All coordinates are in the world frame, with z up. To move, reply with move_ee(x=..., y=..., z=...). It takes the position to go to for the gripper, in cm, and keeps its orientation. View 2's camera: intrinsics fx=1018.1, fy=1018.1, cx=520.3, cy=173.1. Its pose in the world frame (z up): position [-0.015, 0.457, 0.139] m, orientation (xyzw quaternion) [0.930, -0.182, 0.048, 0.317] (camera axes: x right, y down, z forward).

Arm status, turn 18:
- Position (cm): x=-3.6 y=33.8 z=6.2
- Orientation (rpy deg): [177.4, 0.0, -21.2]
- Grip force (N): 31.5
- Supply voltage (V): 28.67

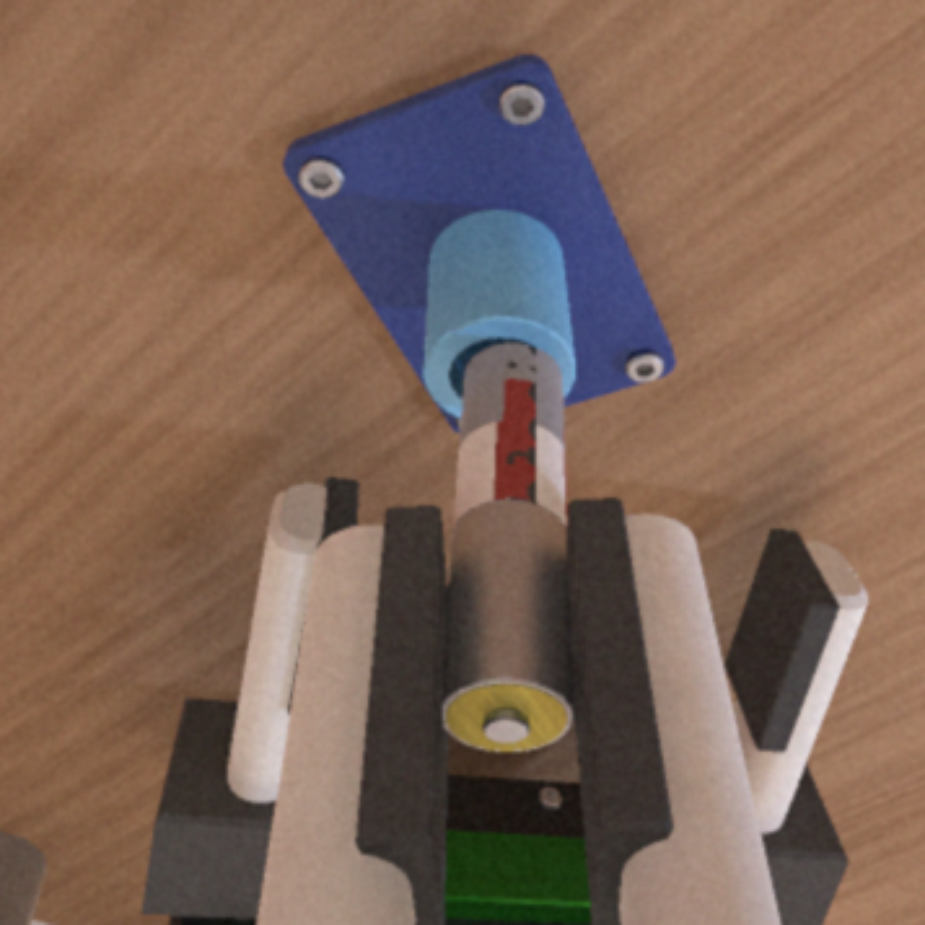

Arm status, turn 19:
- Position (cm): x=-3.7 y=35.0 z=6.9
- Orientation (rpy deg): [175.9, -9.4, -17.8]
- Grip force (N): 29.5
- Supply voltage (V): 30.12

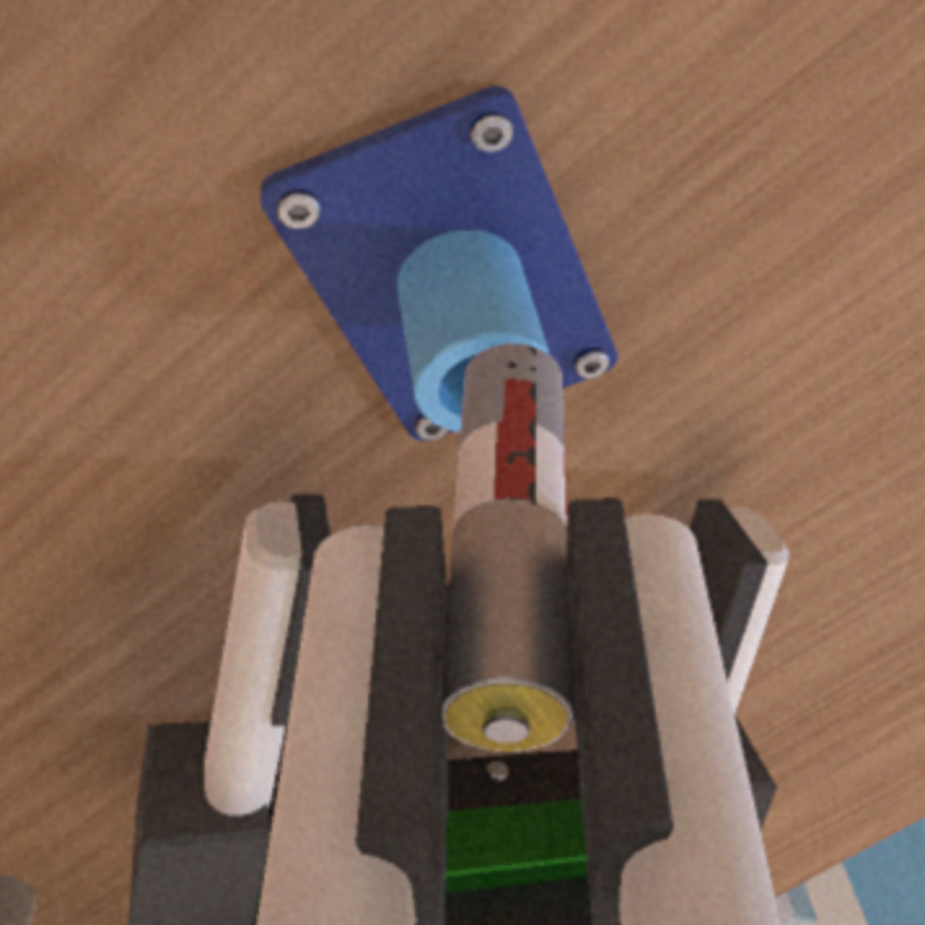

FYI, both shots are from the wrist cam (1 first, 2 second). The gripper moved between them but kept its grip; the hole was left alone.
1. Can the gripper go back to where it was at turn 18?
move_ee(x=-3.6, y=33.8, z=6.2)
